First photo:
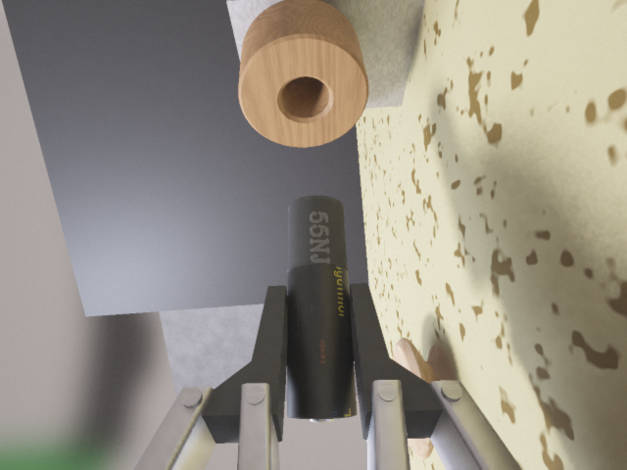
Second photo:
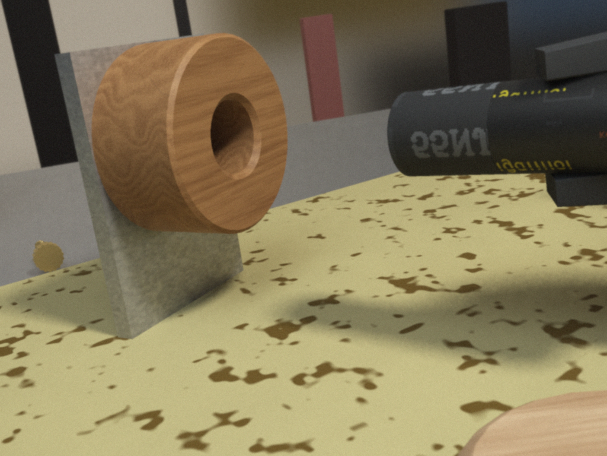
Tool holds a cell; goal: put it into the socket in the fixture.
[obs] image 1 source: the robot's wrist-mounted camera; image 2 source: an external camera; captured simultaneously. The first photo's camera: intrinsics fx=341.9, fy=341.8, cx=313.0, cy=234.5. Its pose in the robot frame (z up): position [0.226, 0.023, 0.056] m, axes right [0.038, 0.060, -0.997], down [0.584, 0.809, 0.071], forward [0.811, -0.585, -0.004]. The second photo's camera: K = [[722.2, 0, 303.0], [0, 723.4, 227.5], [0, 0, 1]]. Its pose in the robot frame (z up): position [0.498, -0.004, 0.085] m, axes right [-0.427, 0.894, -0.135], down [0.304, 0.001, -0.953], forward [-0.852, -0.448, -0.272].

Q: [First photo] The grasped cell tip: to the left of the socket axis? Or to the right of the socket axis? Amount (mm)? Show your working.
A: Tip at [315, 208], socket at [305, 101]
Gap along the axis ≈ 56.3 mm
Pushed straight in, it lands at [307, 109]
Its miss has a component of 1.6 px to the right
Scale that way ≈ 2.18 px/mm
Offset = 1.6 / 2.18 = 0.7 mm
=> Right, 0.7 mm
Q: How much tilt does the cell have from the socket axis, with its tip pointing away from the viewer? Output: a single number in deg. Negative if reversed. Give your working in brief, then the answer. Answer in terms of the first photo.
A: Tip at [315, 208]
50 mm back along its center line: [319, 346]
If it were straight, that would be at [326, 341]
The difference has a component of 5.1 px away from the viewer
At about 0.78 px/mm, that's 5.1 / 0.78 = 6.5 mm
Its tail end leans asin(6.5 / 50) = 7° that way, so its tip points toward the viewer
=> -7
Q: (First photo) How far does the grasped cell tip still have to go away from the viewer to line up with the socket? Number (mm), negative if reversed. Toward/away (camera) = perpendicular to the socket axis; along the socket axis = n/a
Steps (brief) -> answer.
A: The first photo: tip at [315, 208], socket at [305, 101]
The second photo: tip at [408, 134], socket at [237, 136]
Let g be the gap along the axis, d the offset away from the first photo's camera, and s the offset to the right in the first photo
s ≈ 0.7 mm
In the first photo it looks 38.1 mm out along the axis: 0.61 g + 0.79 d = 38.1
In the second photo it looks 42.7 mm out along the axis: 0.81 g - 0.58 d + 0.11 s = 42.7
Solving: g = 56.1 mm, d = 4.9 mm
=> -4.9
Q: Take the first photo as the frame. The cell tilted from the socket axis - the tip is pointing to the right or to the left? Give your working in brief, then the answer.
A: Tip at [315, 208]
50 mm back along its center line: [319, 346]
If it were straight, that would be at [326, 341]
The difference has a component of 7.2 px to the left
At about 3.2 px/mm, that's 7.2 / 3.2 = 2.2 mm
Its tail end leans asin(2.2 / 50) = 3° that way, so its tip points to the right
=> Right
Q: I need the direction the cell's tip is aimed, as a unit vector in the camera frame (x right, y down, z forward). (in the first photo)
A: [-0.02, -0.92, 0.40]
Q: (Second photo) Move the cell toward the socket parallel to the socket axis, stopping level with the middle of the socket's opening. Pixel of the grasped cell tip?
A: [228, 142]
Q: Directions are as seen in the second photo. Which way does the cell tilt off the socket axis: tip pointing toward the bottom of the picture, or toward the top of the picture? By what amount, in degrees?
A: Down, 1°
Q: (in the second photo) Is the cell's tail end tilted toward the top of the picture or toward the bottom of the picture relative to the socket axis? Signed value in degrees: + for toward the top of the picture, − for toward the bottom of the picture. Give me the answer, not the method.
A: 1
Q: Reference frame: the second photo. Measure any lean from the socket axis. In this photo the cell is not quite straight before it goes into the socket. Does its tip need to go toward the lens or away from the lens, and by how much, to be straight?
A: Toward the lens, 8°
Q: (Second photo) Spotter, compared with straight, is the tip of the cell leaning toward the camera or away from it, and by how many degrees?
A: Away from the camera, 8°
